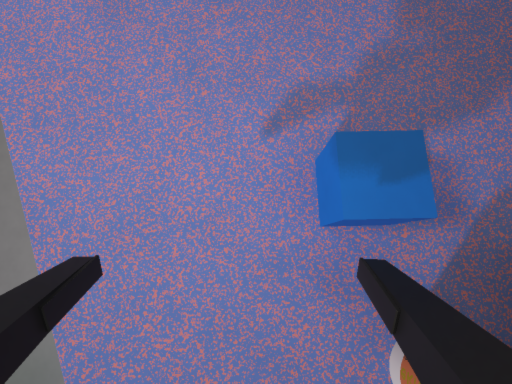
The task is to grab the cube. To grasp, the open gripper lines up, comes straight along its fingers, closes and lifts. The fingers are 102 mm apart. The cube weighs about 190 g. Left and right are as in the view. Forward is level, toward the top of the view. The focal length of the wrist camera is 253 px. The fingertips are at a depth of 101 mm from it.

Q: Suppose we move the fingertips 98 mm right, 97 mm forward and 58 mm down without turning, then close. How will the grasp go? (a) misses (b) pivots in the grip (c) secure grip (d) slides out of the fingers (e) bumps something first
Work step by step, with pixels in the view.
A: Open fingertips: (307, 115) and (451, 116)
Their height above the table: 56 mm
Way in: clear.
Between the pads: nothing. They close 4 mm to the side of it.
Answer: a
